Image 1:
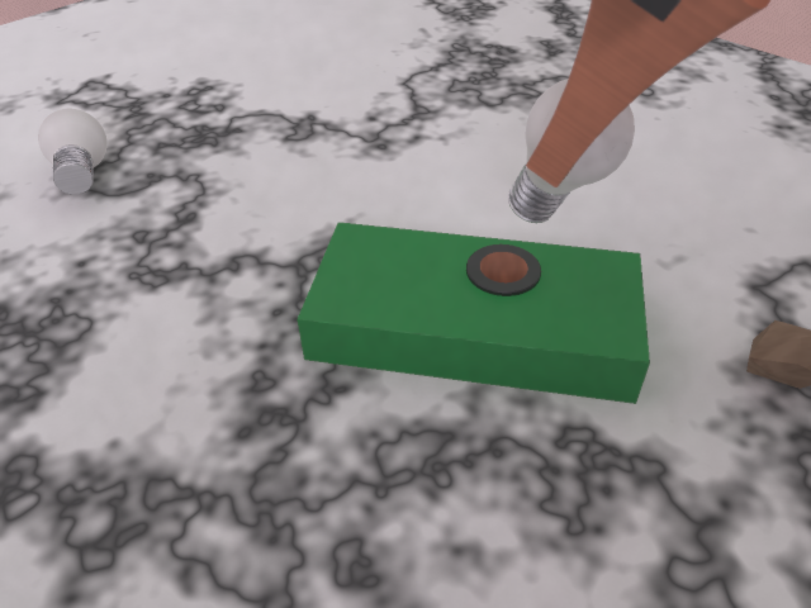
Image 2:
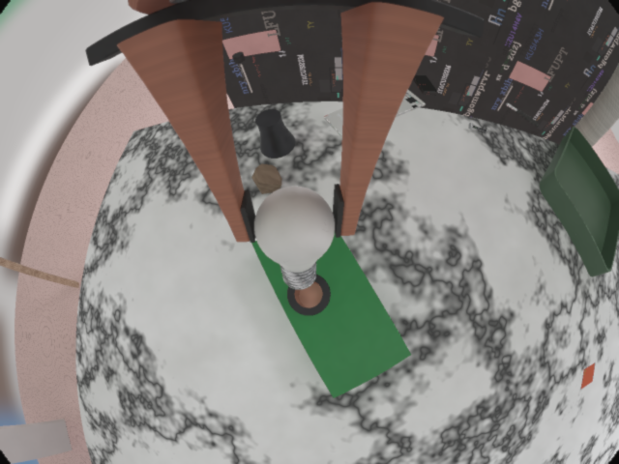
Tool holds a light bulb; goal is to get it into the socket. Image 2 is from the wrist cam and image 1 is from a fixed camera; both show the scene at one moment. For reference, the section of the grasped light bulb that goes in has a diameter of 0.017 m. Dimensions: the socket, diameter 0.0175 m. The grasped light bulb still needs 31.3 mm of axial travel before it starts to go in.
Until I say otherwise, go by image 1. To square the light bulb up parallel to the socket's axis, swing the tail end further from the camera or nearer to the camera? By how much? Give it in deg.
15.9° further
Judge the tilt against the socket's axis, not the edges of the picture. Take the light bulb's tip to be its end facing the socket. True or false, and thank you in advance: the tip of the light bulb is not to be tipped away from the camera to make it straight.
True
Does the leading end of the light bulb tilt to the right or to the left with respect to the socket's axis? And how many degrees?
17.6° left
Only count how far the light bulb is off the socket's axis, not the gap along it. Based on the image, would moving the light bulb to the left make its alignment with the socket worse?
No
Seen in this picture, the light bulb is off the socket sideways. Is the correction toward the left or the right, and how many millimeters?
Toward the left, 6.6 mm
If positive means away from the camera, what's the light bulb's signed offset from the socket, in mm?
-2.8 mm
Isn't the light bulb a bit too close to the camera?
Yes
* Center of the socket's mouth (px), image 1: (503, 266)
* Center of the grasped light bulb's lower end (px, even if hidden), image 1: (530, 203)
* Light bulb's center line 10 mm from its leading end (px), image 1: (542, 185)
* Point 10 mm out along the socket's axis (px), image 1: (506, 245)
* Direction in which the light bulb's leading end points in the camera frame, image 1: [-0.23, 0.45, 0.86]
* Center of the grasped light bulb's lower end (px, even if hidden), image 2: (299, 275)
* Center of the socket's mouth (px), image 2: (308, 294)
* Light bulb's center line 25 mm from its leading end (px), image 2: (296, 244)
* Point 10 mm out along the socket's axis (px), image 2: (306, 292)
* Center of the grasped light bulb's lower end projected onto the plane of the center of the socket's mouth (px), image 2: (307, 282)
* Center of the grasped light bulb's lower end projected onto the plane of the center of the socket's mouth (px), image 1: (521, 273)
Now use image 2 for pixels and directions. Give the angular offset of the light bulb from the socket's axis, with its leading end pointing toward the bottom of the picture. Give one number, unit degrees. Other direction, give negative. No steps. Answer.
22.9
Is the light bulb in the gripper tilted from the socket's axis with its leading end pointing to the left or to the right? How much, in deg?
5.1° left
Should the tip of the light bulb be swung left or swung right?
It should be swung right.
